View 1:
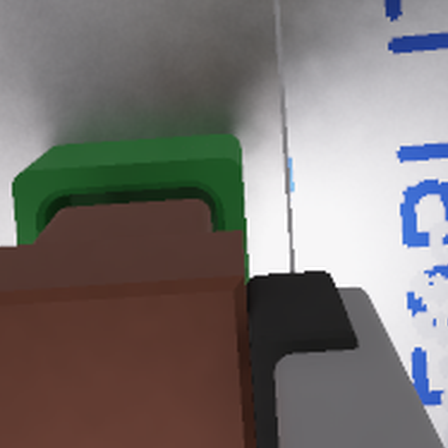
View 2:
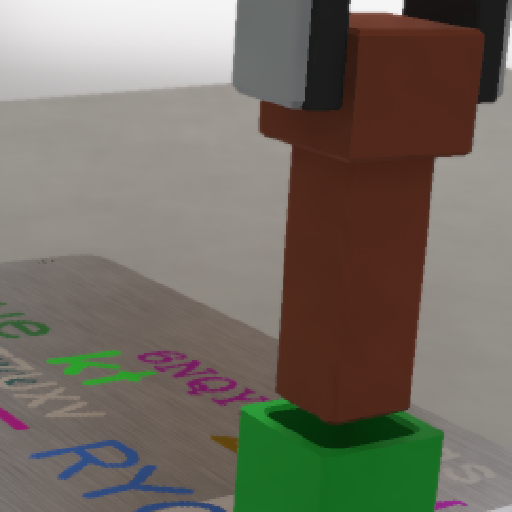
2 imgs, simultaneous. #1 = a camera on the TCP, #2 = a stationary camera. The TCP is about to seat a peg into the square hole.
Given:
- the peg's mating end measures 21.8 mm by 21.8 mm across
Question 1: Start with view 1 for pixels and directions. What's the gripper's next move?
It's lined up and straight, so push it straight in.
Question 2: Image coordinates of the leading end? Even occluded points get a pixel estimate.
(137, 278)
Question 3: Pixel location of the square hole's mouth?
(134, 277)
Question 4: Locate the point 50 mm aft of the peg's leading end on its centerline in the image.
(106, 373)
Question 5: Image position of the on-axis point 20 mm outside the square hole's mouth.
(123, 308)
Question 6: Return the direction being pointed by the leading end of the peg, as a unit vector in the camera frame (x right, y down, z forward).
[0.00, -0.20, 0.98]
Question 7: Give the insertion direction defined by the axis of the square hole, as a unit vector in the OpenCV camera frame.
[0.00, -0.20, 0.98]
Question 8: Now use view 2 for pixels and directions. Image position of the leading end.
(341, 403)
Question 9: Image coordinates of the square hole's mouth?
(341, 420)
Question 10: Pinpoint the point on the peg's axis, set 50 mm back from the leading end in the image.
(361, 170)
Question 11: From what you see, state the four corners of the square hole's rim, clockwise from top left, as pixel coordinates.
(260, 409), (352, 394), (422, 430), (328, 448)
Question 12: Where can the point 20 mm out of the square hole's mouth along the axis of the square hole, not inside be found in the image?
(349, 331)
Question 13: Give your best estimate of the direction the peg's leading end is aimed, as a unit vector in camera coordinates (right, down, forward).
[-0.07, 0.94, 0.34]
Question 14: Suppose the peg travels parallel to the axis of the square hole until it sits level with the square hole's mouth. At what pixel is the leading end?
(340, 421)
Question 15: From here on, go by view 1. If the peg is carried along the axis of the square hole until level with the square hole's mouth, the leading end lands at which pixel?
(139, 272)
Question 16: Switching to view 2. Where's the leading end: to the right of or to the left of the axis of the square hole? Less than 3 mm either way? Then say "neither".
neither
